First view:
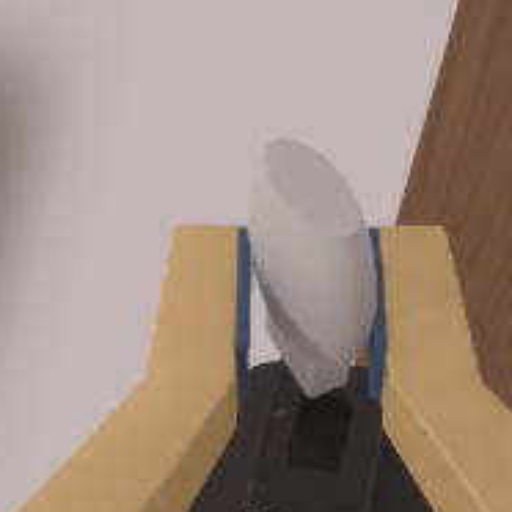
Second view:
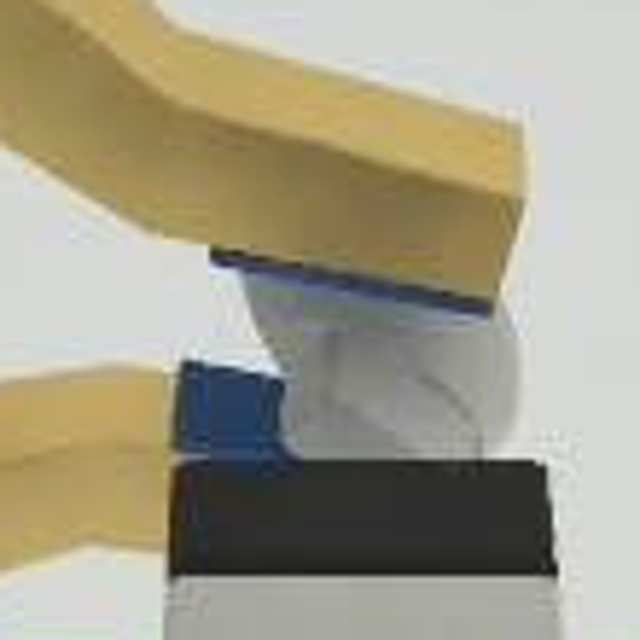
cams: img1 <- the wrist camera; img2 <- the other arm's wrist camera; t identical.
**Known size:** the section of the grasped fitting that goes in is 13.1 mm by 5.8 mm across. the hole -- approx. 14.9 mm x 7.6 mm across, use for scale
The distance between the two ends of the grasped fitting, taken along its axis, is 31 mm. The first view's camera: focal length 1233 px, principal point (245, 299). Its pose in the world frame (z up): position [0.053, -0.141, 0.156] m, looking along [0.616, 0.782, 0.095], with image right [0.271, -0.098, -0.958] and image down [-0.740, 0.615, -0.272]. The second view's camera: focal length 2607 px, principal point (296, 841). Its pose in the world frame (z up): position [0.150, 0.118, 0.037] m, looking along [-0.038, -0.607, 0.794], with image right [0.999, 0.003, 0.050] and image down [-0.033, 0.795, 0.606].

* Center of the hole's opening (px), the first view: (321, 424)
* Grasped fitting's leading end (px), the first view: (305, 357)
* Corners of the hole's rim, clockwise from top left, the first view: (305, 376), (357, 387), (339, 475), (284, 463)
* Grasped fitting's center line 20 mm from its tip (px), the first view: (309, 253)
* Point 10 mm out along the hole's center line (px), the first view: (328, 383)
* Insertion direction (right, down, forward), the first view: [-0.04, 0.63, 0.77]
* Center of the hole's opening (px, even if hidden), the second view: (357, 552)
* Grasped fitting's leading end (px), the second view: (379, 469)
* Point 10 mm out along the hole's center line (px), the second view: (355, 449)
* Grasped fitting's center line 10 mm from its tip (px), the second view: (380, 381)
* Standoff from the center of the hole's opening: 12 mm
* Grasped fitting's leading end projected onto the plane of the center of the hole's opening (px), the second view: (383, 593)
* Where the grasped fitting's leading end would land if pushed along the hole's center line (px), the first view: (299, 409)
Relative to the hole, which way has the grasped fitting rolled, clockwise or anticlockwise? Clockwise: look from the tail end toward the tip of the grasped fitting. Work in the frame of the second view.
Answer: Anticlockwise
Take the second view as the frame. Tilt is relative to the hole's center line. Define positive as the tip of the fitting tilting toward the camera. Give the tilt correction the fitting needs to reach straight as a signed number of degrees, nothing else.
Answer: -3.5
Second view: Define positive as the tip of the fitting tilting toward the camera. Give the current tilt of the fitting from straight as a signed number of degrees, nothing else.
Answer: 3.5
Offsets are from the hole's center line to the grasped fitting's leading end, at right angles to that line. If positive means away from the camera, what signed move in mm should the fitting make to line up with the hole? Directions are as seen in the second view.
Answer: -4 mm
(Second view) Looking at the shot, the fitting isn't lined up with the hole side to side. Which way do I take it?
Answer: Left
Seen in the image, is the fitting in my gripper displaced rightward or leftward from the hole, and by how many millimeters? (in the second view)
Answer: Rightward, 2 mm
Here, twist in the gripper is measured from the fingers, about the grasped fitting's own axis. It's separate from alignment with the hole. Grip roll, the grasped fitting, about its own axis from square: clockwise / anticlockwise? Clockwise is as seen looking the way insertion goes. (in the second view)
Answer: Anticlockwise
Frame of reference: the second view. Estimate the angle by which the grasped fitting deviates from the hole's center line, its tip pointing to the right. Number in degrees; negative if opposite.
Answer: -1.5
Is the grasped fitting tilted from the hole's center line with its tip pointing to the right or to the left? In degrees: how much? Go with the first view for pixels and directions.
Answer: 3.3° right
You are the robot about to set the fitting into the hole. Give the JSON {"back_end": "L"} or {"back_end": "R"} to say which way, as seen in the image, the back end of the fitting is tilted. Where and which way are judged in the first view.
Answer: {"back_end": "L"}
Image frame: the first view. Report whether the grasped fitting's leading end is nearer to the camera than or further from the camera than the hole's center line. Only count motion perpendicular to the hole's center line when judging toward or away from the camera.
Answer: Further
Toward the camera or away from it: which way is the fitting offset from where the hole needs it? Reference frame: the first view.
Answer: Away
